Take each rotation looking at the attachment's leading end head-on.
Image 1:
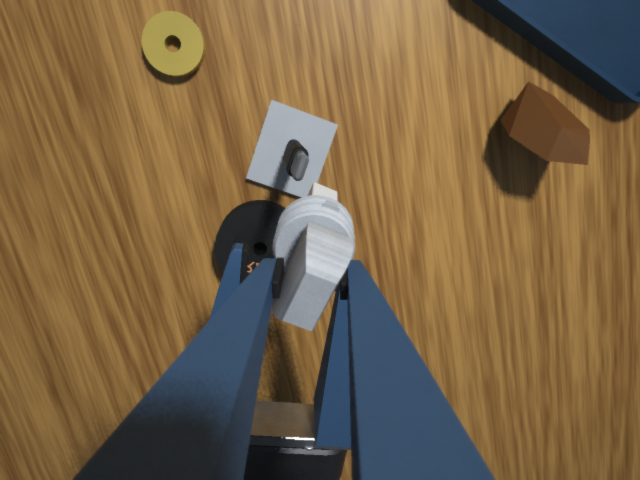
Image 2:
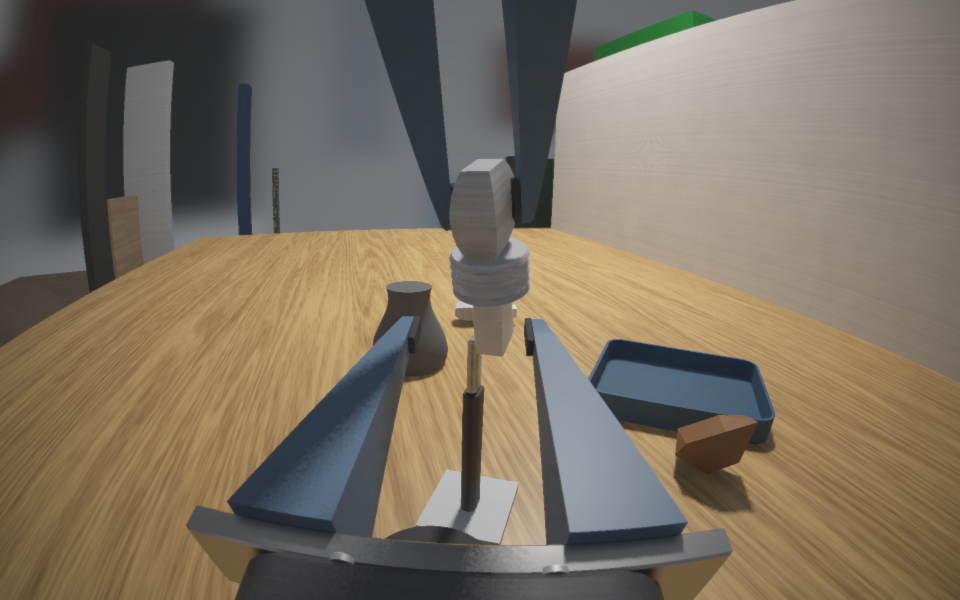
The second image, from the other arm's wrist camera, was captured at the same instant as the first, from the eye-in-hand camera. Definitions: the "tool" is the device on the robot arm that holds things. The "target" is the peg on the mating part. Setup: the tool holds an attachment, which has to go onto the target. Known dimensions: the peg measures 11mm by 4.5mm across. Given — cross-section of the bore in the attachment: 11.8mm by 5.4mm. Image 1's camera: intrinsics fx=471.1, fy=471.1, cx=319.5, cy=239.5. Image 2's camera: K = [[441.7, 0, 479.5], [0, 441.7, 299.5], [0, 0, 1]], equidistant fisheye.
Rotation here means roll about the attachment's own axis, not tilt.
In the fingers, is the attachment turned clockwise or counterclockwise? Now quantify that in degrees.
23° counterclockwise
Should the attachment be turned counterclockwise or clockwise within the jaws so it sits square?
clockwise
